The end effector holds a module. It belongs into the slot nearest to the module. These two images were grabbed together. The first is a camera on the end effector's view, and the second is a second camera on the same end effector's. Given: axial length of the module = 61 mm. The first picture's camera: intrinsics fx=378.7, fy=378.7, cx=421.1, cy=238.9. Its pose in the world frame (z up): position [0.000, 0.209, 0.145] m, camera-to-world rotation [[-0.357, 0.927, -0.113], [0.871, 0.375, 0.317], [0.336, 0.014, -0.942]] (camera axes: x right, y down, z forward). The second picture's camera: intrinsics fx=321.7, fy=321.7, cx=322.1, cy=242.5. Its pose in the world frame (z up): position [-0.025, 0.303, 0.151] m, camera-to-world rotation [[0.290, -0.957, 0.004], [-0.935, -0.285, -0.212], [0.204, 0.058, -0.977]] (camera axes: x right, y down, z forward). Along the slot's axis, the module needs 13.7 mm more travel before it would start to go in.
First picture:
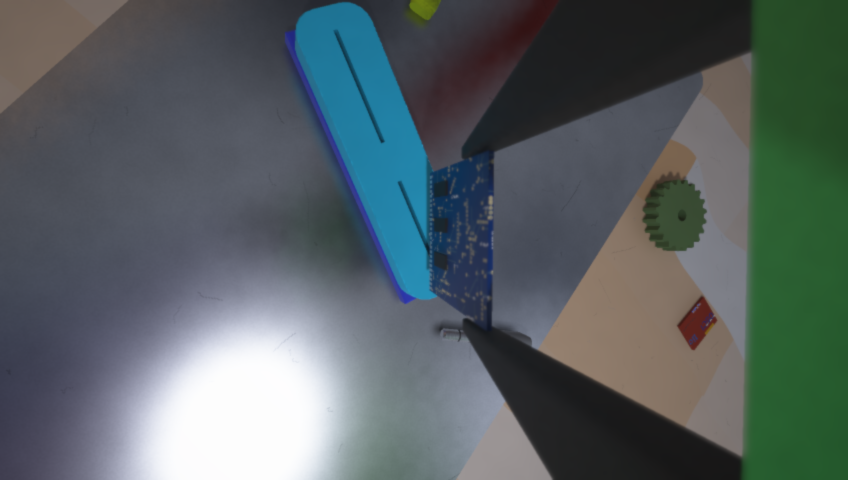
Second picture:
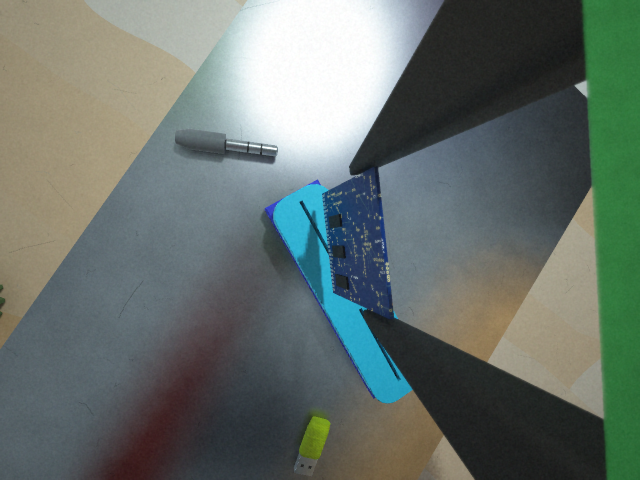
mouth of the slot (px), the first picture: (420, 232)
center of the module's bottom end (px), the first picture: (431, 232)
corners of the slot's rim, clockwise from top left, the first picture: (397, 182), (401, 180), (443, 279), (439, 281)
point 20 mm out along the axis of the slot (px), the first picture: (436, 232)
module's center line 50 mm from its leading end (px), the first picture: (475, 239)
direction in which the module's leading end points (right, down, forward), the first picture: [-0.25, -0.06, 0.97]
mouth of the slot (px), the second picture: (323, 242)
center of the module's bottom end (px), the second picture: (328, 243)
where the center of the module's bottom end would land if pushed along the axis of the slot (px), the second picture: (323, 241)
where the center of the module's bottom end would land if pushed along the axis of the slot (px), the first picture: (420, 232)
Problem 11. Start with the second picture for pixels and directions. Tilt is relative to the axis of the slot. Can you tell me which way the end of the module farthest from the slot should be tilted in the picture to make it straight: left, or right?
Left
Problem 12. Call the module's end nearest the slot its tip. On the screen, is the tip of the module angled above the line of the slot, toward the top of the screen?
No
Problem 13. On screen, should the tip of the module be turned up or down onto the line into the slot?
up
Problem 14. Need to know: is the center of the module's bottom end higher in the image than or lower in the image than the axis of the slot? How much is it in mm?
higher, 0.1 mm
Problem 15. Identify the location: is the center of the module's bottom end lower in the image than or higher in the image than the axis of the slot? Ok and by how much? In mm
higher, 0.1 mm
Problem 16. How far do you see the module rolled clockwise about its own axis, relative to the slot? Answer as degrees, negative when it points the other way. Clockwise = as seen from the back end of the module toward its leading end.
23
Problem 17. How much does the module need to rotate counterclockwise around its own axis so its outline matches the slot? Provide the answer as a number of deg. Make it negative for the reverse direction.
23
